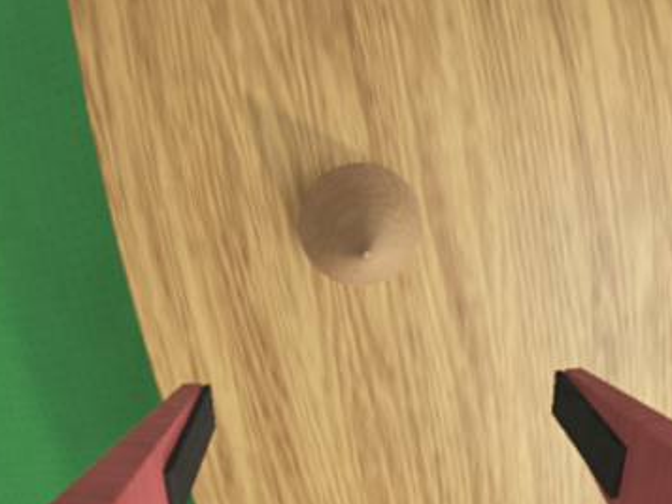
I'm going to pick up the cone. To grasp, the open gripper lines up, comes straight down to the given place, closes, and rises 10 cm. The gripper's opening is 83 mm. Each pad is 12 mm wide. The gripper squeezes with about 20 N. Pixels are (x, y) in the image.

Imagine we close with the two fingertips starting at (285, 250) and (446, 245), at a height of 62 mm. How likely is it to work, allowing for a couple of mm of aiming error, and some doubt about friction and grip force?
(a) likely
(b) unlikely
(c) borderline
a
